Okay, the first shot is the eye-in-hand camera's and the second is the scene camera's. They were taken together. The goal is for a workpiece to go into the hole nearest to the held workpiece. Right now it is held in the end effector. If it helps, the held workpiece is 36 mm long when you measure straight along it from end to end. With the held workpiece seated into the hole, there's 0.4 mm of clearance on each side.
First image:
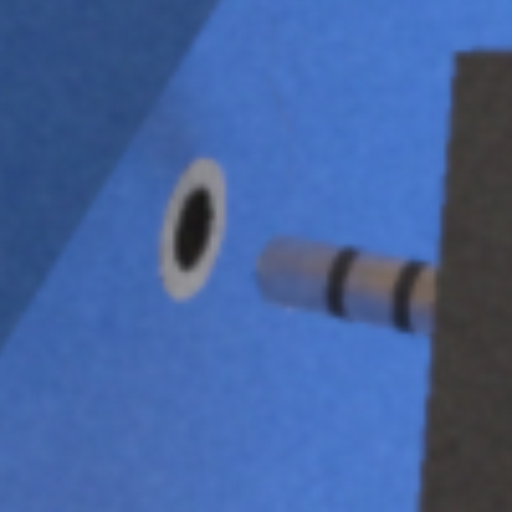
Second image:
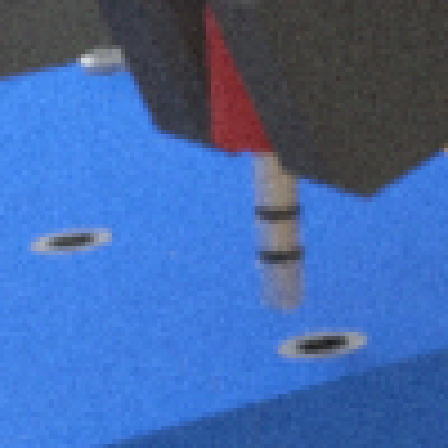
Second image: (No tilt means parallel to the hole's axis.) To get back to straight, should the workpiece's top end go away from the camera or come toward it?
Away
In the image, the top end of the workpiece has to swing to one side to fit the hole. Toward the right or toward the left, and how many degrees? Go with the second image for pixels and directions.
Toward the left, 4°
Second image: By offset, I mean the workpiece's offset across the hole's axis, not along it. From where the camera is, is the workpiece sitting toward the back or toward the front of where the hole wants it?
back
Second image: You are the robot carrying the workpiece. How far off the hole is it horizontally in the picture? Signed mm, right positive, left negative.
-2.6 mm
